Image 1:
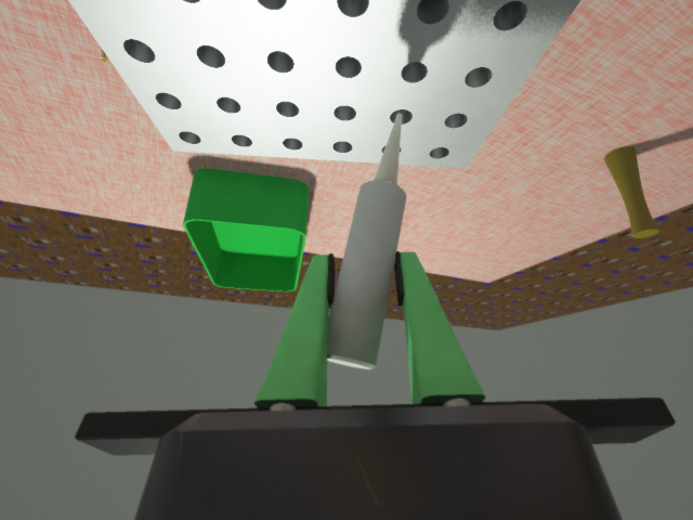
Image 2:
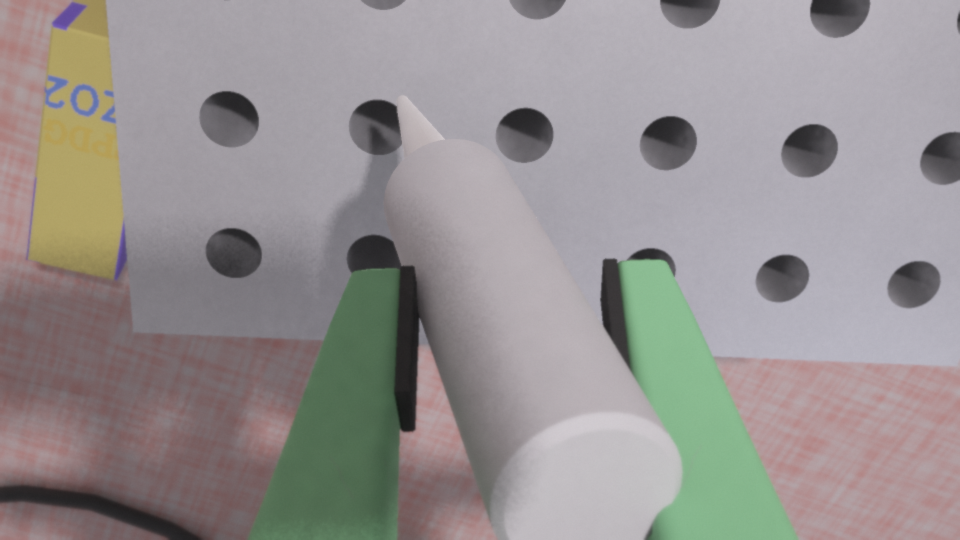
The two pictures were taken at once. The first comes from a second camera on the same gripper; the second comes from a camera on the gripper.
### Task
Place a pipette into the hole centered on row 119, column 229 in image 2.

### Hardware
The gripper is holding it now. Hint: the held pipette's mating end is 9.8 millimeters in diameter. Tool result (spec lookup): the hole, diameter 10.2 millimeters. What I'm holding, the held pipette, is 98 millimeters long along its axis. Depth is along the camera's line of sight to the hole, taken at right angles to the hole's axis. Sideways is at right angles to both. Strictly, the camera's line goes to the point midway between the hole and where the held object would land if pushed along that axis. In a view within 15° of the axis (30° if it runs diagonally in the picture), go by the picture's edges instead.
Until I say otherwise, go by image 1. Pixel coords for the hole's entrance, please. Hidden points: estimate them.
[478, 77]

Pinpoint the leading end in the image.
[399, 114]

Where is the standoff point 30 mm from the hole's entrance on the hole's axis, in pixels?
[485, 142]

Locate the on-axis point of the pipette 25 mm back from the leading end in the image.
[388, 166]

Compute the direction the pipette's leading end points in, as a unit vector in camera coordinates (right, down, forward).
[0.21, -0.91, 0.36]

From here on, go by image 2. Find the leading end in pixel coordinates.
[402, 101]

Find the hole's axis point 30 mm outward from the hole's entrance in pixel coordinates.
[194, 184]

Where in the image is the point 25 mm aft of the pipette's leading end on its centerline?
[431, 163]

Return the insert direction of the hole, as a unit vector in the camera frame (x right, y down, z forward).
[-0.04, -0.44, 0.89]

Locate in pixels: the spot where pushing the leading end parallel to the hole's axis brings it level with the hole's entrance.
[404, 78]

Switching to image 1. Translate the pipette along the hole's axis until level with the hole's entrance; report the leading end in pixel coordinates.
[398, 89]

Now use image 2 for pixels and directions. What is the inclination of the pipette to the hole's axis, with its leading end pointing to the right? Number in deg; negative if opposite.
-11

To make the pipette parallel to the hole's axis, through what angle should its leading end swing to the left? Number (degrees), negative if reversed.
-11

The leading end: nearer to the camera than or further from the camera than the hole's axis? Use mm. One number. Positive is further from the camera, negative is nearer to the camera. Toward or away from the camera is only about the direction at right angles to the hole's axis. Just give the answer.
-17.4

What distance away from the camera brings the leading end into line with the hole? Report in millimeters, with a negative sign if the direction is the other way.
17.4

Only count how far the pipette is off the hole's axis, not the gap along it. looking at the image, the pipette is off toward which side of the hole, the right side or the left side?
the right side

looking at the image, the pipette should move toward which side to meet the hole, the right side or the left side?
the left side

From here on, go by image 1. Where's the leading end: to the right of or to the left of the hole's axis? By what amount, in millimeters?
31.1 mm left

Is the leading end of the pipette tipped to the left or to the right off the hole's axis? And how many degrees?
10 degrees right
